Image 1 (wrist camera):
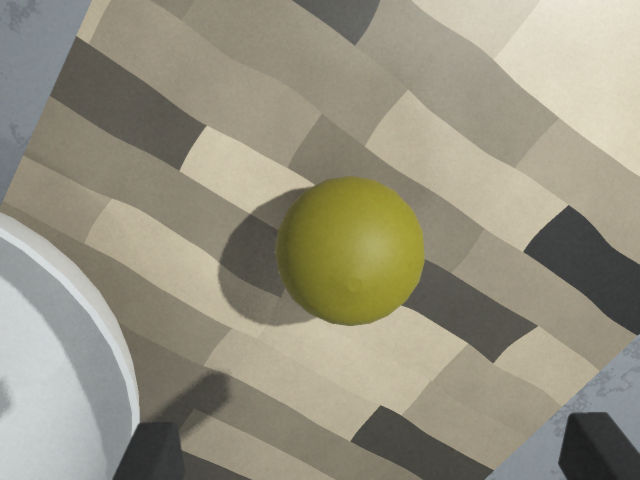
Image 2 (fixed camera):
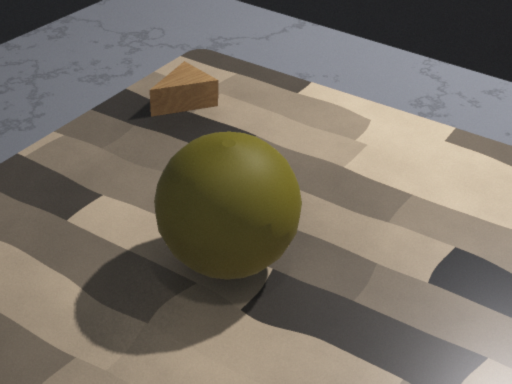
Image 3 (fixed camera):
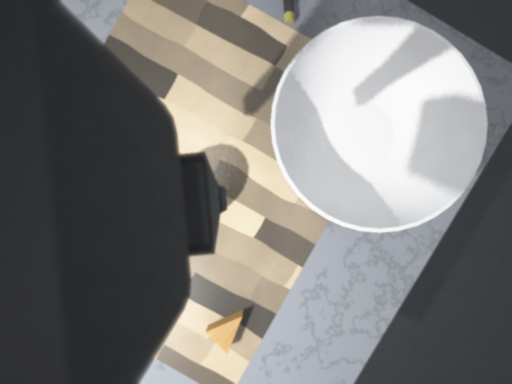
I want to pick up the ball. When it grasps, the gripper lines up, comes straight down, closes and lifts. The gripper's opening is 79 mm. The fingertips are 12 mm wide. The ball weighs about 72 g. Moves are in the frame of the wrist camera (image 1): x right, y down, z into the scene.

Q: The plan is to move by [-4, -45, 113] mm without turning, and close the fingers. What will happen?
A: It's held firmly, and lifts cleanly.

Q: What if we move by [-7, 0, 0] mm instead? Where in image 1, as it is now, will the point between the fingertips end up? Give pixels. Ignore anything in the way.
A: [339, 444]

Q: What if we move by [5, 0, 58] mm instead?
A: [367, 369]

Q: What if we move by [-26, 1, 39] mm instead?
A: [267, 390]

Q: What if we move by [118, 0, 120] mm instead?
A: [604, 333]

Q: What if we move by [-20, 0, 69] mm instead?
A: [293, 360]

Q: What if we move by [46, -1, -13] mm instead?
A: [631, 469]
